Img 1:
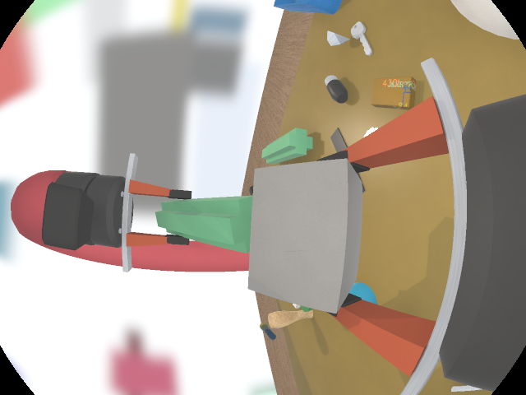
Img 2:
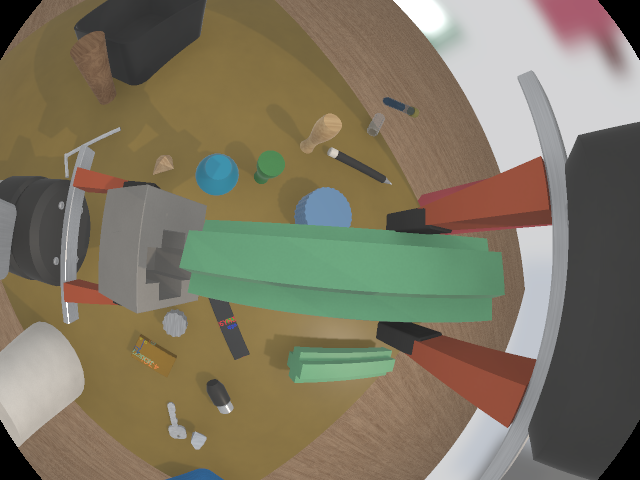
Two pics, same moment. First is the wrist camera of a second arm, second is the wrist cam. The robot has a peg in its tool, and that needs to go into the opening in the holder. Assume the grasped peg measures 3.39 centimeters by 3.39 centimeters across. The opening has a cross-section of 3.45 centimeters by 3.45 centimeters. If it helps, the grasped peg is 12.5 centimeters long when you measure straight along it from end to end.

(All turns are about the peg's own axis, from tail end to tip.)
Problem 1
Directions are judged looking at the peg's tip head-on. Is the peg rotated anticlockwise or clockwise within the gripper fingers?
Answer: Anticlockwise
